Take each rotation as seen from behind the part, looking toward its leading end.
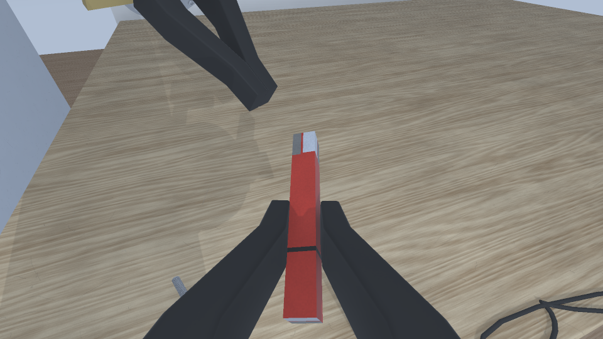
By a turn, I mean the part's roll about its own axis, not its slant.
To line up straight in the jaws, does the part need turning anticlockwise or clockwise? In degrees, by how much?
clockwise, 13°

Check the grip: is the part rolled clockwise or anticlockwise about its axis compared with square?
anticlockwise
